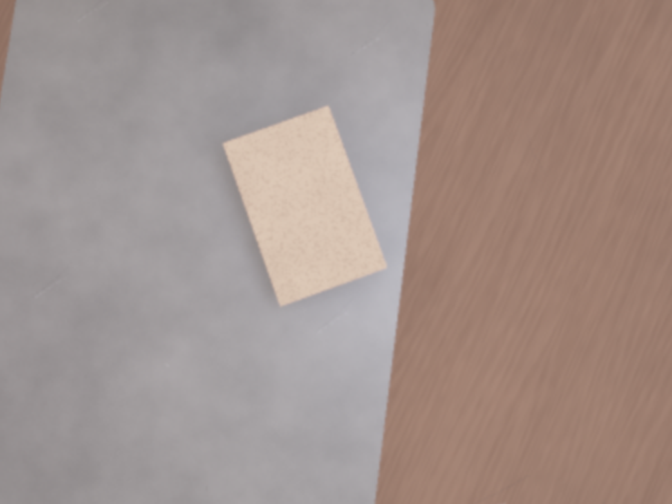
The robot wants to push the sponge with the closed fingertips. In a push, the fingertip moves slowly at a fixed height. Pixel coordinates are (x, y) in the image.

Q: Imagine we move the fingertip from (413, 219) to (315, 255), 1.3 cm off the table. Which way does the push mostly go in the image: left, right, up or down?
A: left

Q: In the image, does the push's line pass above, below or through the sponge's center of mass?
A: Below it

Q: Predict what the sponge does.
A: It slides, and turns clockwise by about 30° (seen from above).
